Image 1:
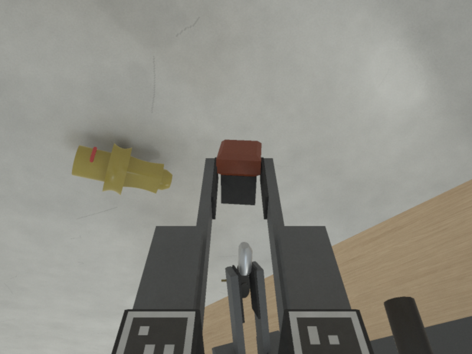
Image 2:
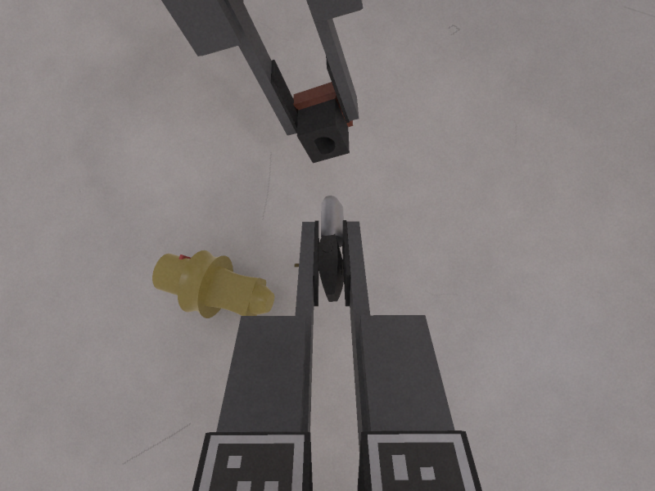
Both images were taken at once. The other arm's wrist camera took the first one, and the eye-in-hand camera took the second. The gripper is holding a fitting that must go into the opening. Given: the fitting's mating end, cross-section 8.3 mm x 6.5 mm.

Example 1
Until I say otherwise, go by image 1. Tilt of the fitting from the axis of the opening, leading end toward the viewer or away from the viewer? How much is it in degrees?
toward, 1.4 degrees

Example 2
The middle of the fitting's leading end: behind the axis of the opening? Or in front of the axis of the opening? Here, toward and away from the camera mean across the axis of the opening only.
in front

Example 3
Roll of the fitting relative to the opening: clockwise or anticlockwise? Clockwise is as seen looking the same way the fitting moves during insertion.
clockwise

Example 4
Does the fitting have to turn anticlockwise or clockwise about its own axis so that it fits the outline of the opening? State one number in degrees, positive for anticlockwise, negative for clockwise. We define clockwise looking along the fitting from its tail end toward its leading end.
10.1
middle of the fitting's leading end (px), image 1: (244, 245)
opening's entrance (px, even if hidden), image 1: (239, 195)
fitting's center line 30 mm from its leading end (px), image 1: (242, 288)
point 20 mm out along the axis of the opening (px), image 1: (238, 231)
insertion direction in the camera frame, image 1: [0.01, -0.87, -0.49]
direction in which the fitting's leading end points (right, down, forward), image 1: [0.01, -0.86, -0.51]
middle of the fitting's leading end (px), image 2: (330, 200)
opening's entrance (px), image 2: (323, 145)
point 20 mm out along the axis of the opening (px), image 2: (323, 187)
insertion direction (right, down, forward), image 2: [-0.01, -0.83, 0.56]
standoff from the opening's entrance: 27.3 mm
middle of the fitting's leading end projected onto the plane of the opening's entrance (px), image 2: (329, 140)
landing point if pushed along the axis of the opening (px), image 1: (245, 197)
